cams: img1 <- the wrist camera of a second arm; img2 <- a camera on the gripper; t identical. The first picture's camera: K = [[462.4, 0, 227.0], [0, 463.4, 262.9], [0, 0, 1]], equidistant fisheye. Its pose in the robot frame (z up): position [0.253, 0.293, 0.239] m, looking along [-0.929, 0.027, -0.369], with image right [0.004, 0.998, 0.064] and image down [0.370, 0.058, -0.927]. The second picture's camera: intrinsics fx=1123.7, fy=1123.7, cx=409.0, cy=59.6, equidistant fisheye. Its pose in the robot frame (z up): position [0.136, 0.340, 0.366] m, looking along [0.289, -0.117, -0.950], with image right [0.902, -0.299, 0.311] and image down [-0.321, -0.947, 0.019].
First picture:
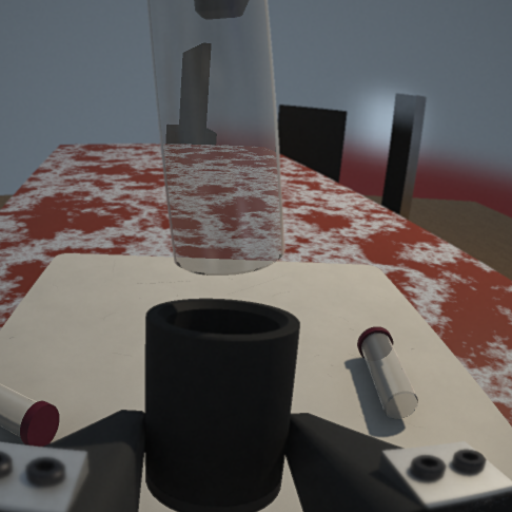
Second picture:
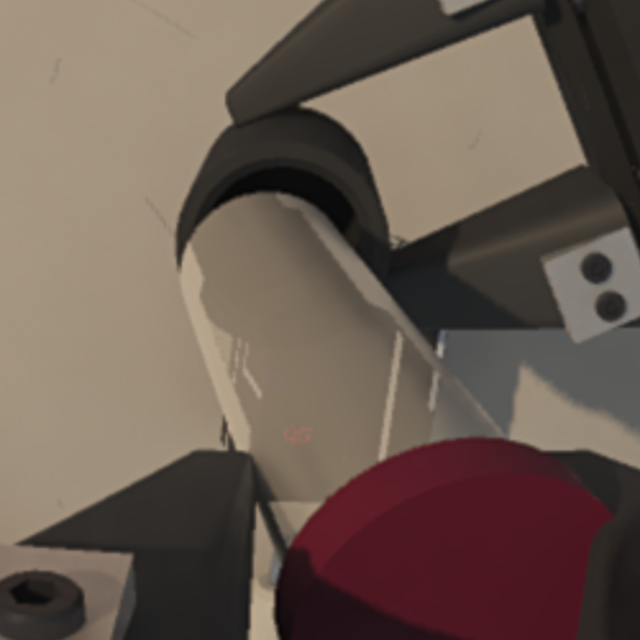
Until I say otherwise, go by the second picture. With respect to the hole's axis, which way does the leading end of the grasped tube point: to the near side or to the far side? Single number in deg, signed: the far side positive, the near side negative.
-3

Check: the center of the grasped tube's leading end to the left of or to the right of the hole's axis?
left

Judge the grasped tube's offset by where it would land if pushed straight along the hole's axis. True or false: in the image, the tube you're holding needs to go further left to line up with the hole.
False

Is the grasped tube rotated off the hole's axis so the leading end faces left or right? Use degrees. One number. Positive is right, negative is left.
-13

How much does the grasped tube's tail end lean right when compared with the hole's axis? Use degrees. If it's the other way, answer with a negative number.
13

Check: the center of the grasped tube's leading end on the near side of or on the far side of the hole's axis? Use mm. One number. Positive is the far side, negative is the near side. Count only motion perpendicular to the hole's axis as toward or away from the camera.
0.5

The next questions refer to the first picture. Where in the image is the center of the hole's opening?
(223, 315)

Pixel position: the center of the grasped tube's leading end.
(229, 257)

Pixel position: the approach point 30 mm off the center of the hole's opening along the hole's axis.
(231, 182)

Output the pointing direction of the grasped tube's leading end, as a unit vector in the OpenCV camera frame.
[0.08, 0.94, 0.33]

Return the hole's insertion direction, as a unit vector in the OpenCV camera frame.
[-0.06, 0.99, 0.14]

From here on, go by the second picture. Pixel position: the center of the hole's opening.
(282, 247)

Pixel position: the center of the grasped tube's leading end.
(263, 271)

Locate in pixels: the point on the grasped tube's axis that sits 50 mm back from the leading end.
(349, 425)

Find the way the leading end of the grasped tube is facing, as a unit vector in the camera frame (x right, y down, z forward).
[-0.31, -0.17, 0.94]

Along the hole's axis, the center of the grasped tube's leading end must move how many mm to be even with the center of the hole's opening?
12.9 mm

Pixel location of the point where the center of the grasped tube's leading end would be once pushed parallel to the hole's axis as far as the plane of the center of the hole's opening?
(265, 249)

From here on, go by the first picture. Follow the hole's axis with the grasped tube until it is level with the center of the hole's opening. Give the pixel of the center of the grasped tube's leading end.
(226, 312)
